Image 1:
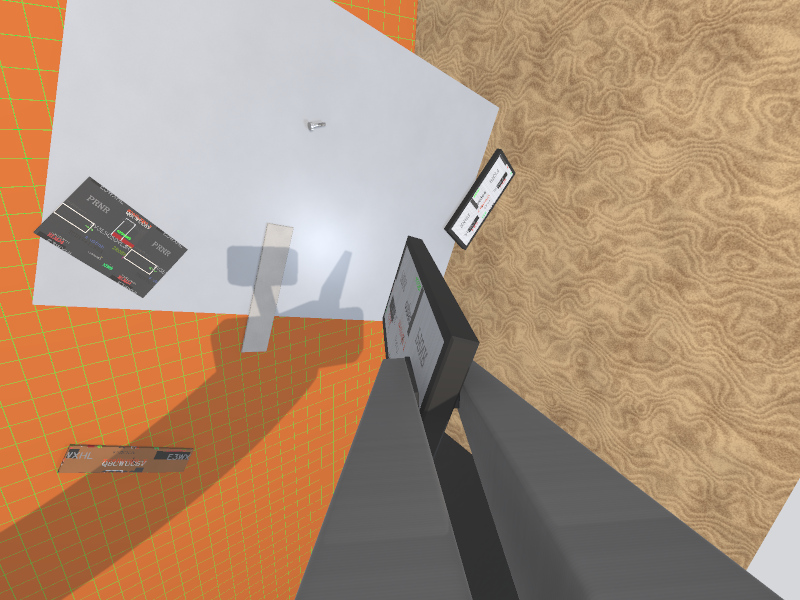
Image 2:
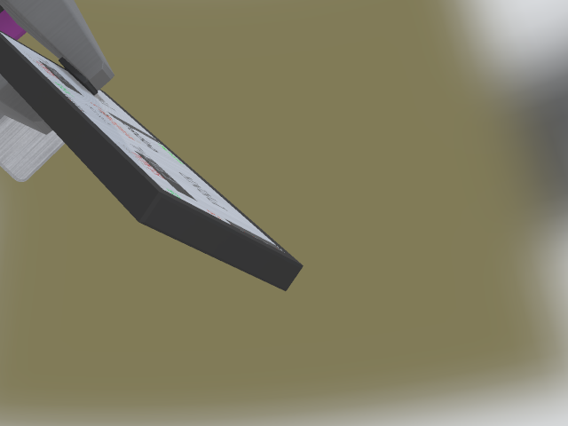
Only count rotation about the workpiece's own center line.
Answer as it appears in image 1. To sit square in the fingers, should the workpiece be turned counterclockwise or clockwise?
counterclockwise
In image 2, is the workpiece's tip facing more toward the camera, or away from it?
toward
